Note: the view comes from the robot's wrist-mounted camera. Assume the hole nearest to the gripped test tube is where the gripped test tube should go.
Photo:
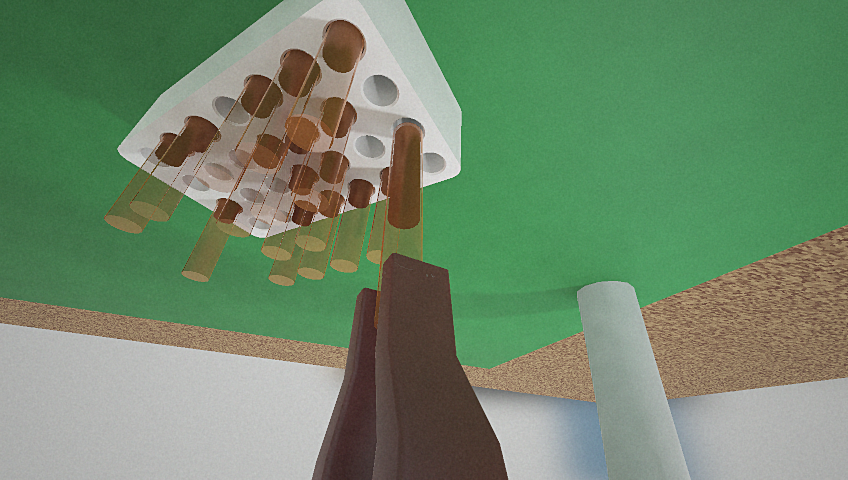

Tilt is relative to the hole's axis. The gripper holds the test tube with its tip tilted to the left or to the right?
The tip is tilted to the left.
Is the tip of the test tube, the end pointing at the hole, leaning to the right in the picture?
No
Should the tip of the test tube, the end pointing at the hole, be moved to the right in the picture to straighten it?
Yes
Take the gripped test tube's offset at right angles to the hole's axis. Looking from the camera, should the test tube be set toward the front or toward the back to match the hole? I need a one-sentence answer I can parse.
It should be set toward the back.
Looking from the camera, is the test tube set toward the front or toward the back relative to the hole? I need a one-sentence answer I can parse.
It is set toward the front.
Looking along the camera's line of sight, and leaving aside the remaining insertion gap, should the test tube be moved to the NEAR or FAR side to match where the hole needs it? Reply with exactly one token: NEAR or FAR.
FAR
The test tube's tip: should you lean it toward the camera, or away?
toward
